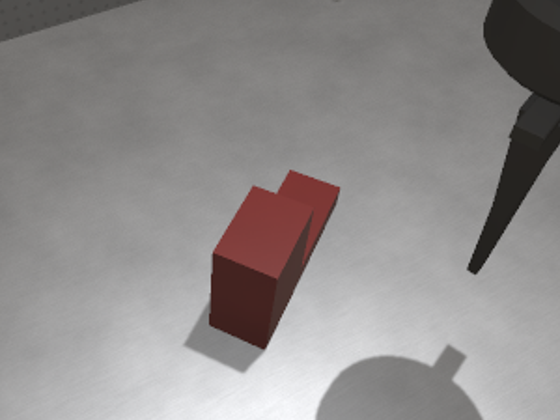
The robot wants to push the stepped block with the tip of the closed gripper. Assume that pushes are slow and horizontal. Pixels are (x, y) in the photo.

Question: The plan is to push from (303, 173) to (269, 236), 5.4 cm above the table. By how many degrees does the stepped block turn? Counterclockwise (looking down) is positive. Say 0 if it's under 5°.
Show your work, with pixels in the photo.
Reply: In the photo, it goes mostly down.
The center of mass is at (268, 256). Projected to the push's height, it's at (273, 227).
The push's line passes through the center of mass.
Pushing down, through the center of mass, slides it with almost no turn.
Answer: 0
